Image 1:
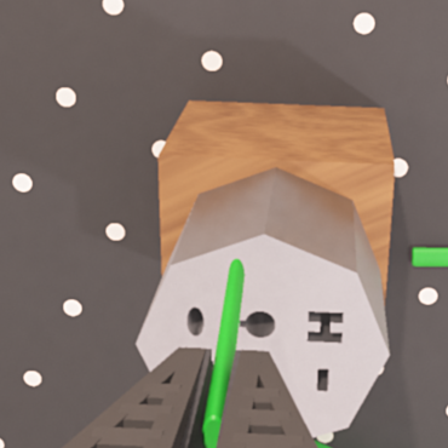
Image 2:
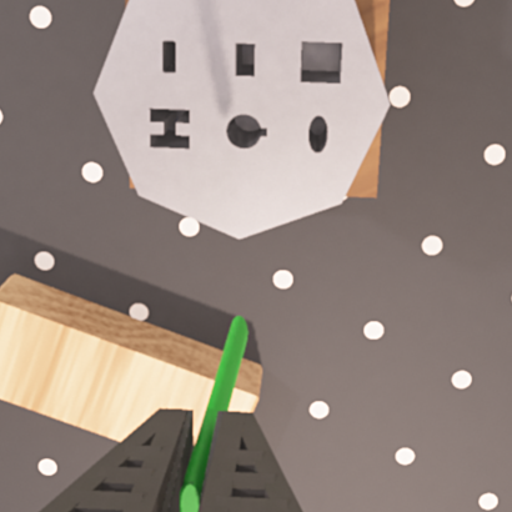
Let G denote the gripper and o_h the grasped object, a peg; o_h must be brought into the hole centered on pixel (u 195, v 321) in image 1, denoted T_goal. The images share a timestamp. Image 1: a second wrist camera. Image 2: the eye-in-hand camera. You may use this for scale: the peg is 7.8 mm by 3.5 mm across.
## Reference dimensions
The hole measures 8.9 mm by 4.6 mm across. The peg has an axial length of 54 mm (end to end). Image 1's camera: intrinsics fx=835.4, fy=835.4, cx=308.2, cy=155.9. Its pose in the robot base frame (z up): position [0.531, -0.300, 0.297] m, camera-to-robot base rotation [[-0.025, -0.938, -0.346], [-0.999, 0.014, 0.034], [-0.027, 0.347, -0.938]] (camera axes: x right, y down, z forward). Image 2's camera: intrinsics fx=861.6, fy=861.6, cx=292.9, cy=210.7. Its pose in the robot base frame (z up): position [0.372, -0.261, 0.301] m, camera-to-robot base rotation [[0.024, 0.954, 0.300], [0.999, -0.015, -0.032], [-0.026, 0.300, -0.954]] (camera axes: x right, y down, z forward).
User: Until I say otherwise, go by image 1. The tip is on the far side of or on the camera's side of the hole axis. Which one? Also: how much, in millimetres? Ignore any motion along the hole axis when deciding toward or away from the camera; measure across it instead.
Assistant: Camera's side, 36.3 mm
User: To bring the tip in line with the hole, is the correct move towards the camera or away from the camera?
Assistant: Away
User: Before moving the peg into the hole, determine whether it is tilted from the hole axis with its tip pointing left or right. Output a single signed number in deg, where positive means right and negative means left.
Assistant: -2
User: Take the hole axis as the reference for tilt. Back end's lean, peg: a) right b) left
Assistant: a
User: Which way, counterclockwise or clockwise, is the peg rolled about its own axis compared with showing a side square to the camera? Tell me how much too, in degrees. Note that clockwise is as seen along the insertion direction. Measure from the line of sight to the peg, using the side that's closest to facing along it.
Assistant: Counterclockwise, 7 degrees
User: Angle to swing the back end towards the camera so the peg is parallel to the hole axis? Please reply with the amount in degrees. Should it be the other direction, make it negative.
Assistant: -2
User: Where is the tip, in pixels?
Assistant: (236, 274)
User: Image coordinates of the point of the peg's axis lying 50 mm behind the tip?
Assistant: (216, 421)
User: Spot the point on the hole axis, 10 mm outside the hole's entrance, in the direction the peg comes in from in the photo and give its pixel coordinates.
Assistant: (189, 342)
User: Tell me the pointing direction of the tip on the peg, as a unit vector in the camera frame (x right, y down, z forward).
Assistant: [-0.02, -0.32, 0.95]
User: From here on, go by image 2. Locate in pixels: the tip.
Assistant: (239, 332)
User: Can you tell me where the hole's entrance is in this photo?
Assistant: (318, 134)
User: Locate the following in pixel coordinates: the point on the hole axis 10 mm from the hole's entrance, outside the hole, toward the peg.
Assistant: (318, 144)
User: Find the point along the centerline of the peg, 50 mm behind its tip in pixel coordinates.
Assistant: (195, 486)
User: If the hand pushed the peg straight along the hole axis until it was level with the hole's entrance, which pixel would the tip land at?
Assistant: (251, 268)
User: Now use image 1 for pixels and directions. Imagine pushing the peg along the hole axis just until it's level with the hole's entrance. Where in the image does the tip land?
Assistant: (252, 206)
